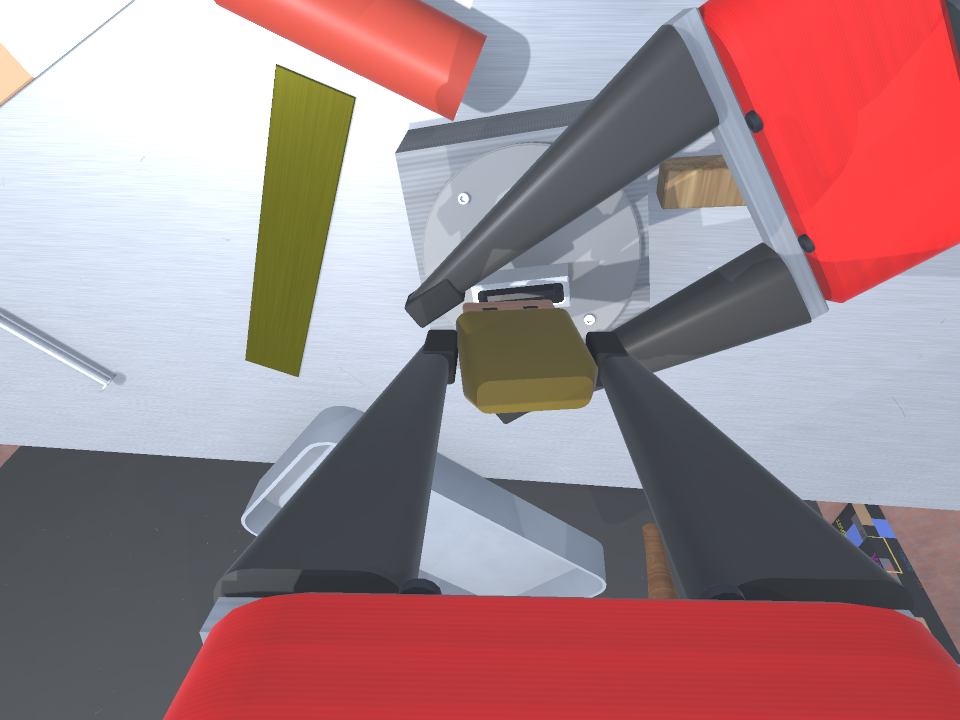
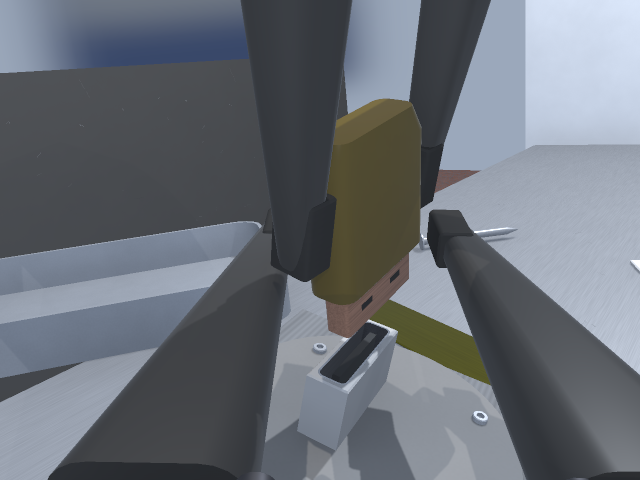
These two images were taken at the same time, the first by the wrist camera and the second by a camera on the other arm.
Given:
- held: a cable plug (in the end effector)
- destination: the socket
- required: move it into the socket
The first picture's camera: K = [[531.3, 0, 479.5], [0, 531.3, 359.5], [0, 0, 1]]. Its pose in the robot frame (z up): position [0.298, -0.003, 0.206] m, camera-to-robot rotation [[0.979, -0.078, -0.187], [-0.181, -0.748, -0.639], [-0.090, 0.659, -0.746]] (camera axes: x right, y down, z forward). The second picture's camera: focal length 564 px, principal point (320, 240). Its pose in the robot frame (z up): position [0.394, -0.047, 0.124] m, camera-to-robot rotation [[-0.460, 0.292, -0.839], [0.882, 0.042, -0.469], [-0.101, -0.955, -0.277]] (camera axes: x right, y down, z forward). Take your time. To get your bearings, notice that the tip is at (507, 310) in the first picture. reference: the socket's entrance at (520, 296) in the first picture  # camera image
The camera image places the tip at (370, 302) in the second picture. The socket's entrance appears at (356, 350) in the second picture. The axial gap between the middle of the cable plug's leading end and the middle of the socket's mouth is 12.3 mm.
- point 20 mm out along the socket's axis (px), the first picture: (515, 317)
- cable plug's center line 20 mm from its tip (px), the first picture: (517, 341)
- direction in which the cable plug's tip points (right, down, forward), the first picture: [-0.10, -0.52, 0.85]
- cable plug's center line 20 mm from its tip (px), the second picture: (367, 232)
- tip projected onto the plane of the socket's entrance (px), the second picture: (361, 344)
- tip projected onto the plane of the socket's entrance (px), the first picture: (510, 297)
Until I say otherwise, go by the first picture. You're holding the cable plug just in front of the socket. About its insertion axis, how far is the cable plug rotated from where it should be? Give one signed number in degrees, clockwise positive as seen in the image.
+9°
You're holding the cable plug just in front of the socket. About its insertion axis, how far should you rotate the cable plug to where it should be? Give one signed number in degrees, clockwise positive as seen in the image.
-9°
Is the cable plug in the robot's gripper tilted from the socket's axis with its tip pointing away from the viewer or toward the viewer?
toward
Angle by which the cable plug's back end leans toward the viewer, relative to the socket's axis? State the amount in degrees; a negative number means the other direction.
-4
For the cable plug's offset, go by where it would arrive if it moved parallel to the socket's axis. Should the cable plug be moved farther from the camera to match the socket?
No
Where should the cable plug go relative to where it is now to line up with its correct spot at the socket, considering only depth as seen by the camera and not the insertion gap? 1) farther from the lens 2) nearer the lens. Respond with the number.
2
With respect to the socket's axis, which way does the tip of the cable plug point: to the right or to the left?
left
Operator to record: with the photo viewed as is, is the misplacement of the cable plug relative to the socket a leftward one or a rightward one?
Leftward
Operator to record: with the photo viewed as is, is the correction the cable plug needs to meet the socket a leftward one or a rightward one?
Rightward
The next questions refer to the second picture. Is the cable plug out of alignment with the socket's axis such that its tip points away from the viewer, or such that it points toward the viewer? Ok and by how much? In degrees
10 degrees away
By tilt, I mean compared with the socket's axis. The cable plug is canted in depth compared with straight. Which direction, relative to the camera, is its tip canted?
Away from the camera
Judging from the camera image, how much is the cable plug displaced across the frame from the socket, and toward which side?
1.0 mm toward the right
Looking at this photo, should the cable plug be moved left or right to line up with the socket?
It should be moved left.
